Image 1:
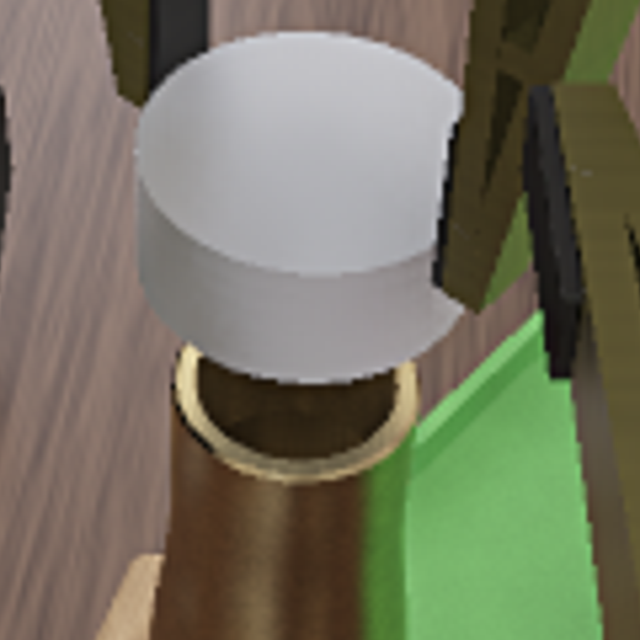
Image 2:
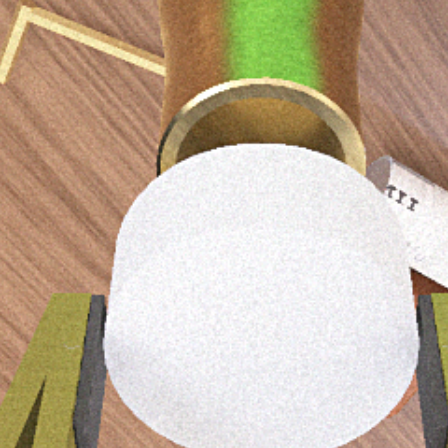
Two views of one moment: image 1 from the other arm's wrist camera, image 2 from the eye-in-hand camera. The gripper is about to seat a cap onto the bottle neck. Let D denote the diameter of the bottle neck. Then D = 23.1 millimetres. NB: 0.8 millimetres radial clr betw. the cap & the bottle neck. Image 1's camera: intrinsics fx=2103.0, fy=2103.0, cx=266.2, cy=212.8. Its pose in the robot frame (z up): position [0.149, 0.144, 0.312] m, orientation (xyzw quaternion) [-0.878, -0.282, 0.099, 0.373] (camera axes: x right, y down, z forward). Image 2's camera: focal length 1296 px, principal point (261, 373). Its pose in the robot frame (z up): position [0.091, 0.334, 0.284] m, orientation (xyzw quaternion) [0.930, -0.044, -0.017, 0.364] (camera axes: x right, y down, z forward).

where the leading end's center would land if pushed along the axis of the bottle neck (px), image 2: (261, 173)
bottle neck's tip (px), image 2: (261, 173)
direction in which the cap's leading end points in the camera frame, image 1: [-0.04, 0.71, 0.70]
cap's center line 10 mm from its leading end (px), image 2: (261, 331)
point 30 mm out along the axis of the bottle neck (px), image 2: (261, 355)
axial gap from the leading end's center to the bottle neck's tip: 16.4 mm
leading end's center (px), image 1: (304, 257)
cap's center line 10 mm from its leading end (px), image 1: (310, 173)
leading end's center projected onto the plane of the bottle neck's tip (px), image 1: (296, 380)
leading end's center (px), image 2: (261, 265)
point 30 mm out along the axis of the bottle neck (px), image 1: (313, 141)
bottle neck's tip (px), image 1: (296, 380)
